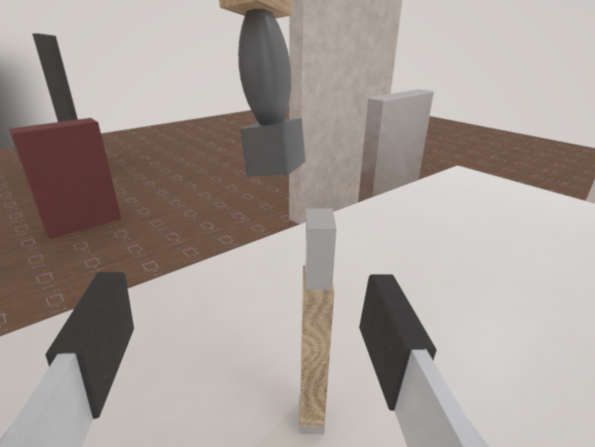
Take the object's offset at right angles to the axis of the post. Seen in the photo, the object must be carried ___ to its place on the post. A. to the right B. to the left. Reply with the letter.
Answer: A
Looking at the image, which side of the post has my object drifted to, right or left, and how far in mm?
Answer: Left, 16.9 mm
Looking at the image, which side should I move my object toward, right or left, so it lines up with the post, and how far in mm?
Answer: Right, 16.9 mm
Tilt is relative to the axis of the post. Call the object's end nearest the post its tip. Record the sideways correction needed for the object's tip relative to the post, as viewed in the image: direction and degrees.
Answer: Left, 6°
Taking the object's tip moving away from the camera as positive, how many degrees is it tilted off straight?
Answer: -8°
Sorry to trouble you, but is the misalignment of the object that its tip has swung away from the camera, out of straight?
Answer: No
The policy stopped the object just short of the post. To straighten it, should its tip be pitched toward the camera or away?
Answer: Its tip should be pitched away from the camera.
